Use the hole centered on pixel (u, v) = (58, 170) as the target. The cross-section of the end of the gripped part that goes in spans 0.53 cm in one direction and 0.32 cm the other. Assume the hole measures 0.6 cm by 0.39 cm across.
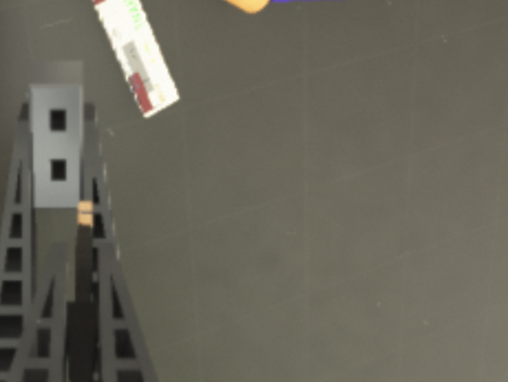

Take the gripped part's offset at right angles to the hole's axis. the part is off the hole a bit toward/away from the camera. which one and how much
away, 4.2 mm
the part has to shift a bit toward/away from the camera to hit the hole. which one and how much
toward, 4.2 mm
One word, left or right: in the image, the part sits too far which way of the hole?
right
